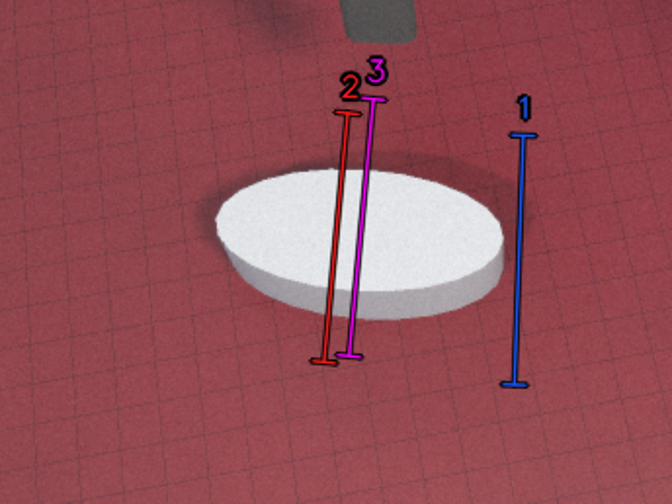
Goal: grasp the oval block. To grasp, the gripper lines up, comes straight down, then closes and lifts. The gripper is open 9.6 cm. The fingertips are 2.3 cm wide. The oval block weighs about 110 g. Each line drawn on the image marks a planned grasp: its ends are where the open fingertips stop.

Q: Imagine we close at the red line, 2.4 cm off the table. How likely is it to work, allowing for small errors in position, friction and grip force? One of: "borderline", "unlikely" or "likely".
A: likely
